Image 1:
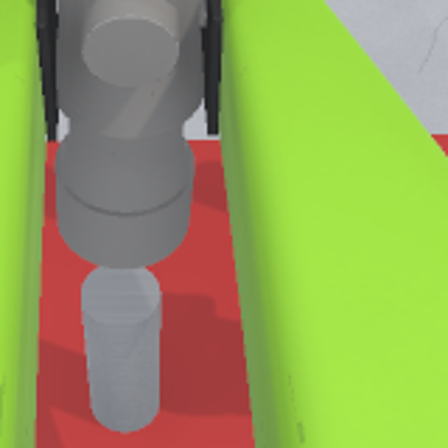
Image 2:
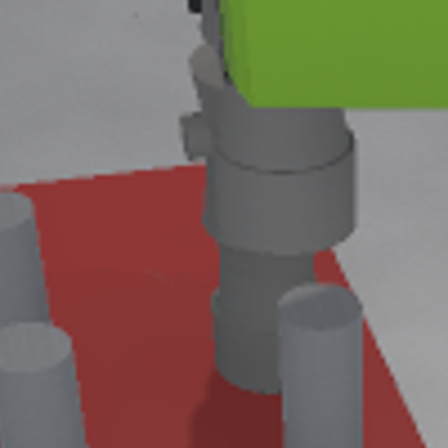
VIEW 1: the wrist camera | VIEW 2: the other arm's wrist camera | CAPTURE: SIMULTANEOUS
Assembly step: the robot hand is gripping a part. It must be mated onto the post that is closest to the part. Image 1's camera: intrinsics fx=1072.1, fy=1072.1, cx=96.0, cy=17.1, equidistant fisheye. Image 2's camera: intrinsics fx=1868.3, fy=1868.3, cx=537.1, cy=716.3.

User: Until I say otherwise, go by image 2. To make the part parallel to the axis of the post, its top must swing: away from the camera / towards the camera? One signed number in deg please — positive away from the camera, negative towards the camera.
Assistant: -3
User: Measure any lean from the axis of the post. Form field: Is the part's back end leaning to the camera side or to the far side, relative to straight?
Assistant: The back end leans 3° to the far side.
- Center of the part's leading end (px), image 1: (123, 217)
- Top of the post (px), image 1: (120, 293)
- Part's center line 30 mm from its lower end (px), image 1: (129, 22)
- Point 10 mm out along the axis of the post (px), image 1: (118, 244)
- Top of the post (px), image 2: (319, 306)
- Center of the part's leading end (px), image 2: (288, 222)
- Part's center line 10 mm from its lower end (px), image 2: (283, 138)
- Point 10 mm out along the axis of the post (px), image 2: (317, 230)
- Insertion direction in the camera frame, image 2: [-0.05, 0.70, 0.71]
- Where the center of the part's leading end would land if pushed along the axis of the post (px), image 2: (292, 307)
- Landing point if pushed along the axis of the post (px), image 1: (125, 272)
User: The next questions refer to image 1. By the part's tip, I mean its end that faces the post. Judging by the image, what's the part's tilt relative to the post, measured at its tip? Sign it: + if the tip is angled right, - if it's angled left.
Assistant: -3°
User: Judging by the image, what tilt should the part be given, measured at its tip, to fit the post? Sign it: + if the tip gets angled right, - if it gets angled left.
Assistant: 3°
